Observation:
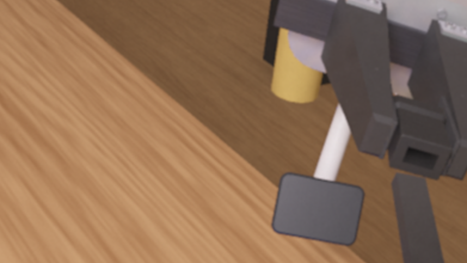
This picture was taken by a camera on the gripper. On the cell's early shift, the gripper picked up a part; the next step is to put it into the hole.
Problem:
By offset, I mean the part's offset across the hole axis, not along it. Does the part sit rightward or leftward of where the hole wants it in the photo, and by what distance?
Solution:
Leftward, 5.1 mm
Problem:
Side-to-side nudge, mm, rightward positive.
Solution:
5.1 mm
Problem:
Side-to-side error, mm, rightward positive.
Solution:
-5.1 mm
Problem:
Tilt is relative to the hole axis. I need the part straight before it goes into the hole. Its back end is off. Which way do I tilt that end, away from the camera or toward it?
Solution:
Toward the camera.
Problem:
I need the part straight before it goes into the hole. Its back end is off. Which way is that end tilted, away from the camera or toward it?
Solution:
Away from the camera.
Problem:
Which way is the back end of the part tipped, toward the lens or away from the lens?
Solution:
Away from the lens
